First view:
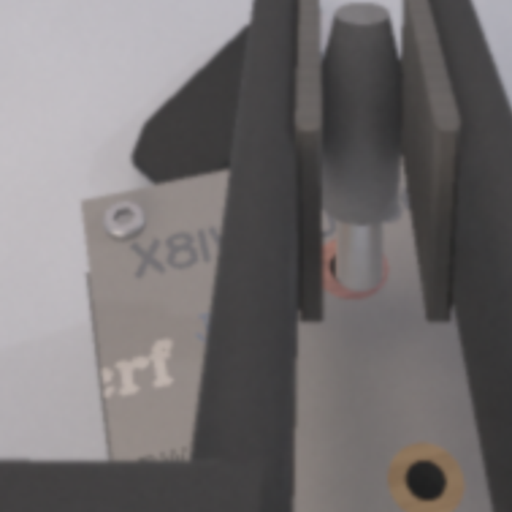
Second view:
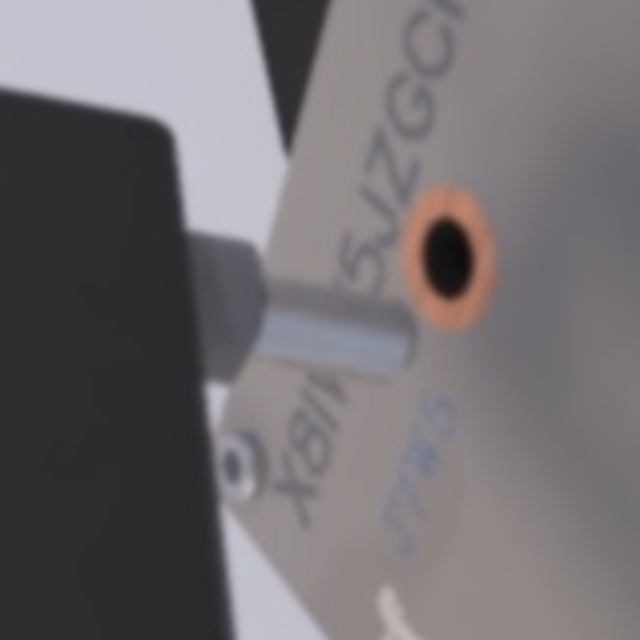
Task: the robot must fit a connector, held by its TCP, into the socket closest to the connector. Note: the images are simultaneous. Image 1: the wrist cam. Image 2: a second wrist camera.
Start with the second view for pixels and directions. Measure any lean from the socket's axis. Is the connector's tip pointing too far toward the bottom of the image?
Yes
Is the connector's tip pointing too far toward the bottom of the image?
Yes
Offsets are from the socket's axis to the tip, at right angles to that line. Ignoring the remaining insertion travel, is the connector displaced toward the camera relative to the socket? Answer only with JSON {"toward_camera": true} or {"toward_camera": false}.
{"toward_camera": true}
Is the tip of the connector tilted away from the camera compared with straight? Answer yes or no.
no
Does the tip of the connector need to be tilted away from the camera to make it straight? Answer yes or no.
yes
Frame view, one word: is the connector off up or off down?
down
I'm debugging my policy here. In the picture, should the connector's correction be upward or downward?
Upward
